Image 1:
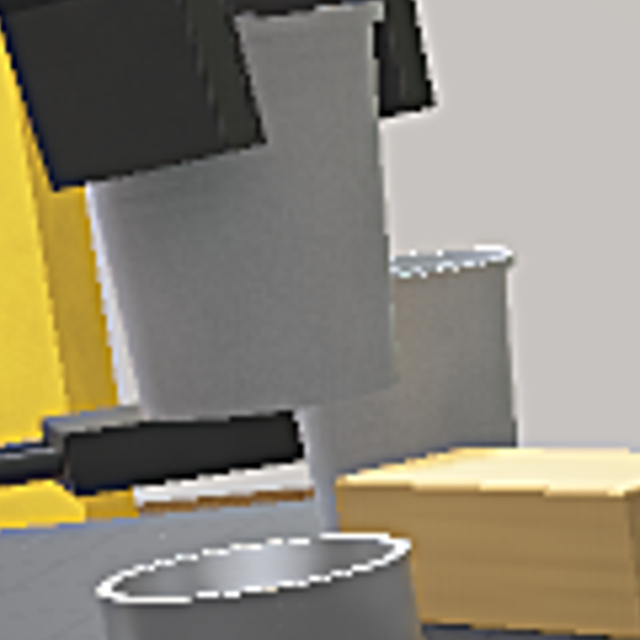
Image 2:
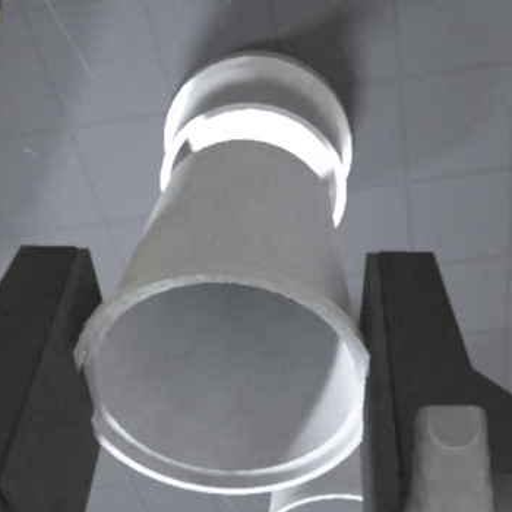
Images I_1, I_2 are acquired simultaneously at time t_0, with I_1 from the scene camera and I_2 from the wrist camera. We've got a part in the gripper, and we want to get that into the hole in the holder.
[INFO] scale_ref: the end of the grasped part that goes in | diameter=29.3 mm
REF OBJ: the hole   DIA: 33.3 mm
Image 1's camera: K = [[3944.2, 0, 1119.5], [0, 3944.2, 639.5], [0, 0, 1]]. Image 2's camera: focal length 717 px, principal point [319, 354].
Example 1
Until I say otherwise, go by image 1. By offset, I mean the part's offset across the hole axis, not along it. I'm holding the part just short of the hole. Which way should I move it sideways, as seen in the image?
Left.
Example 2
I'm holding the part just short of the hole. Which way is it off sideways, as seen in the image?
Right.
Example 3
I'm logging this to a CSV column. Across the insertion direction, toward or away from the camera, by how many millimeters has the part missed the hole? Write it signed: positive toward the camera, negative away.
2.9
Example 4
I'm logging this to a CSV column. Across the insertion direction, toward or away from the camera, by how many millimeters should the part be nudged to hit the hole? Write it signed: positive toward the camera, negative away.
-2.9
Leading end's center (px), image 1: [271, 397]
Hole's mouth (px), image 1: [254, 567]
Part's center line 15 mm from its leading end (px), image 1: [251, 269]
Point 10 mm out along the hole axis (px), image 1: [241, 483]
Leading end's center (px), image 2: [247, 219]
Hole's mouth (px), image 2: [254, 192]
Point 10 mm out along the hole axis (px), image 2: [251, 219]
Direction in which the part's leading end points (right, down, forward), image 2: [-0.01, -0.66, 0.75]
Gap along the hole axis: 19.8 mm
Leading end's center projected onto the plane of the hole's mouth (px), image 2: [254, 165]
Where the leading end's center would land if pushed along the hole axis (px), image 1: [297, 564]
